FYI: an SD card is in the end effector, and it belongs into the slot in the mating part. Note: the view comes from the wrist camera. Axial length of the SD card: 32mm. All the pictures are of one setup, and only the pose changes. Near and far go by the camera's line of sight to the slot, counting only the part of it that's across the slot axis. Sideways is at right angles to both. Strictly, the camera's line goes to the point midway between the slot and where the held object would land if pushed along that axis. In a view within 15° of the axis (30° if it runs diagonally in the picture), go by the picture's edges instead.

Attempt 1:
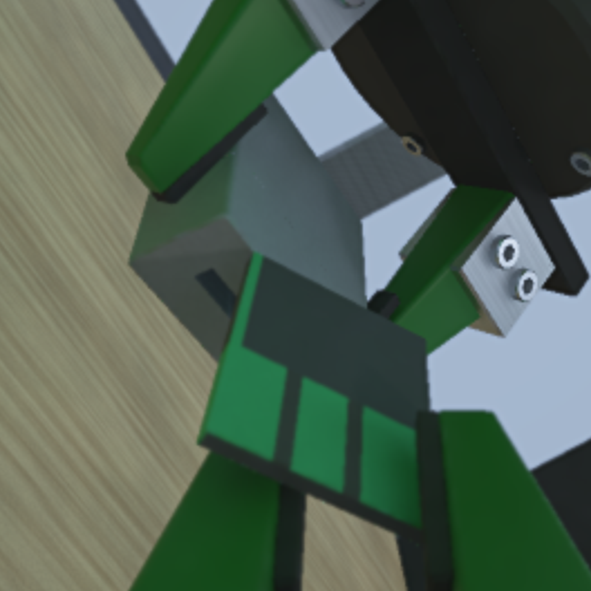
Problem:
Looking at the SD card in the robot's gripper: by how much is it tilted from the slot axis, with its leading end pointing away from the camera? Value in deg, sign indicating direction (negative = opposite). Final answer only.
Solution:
9
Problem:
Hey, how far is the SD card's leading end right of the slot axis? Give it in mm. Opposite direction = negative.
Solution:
9.7
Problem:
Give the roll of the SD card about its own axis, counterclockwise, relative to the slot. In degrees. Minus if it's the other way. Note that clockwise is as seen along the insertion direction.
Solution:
30
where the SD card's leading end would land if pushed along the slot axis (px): (337, 289)

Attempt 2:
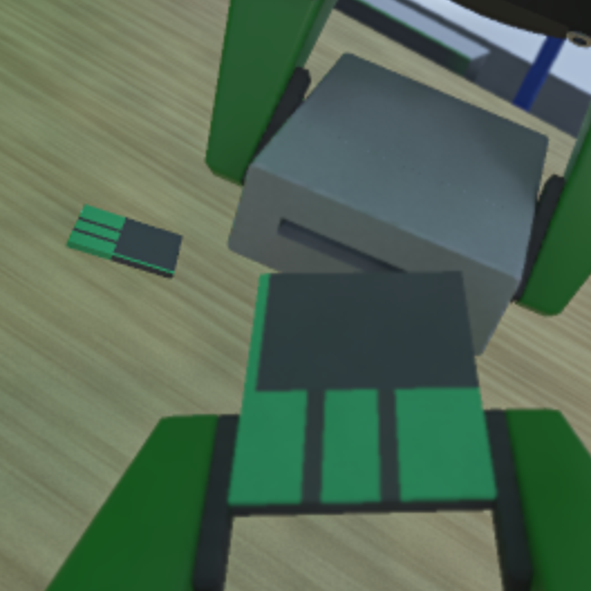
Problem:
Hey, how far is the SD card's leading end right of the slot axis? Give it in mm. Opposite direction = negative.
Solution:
0.0
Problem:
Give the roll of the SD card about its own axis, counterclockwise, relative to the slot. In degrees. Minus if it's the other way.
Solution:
18
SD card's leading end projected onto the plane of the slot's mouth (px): (373, 252)
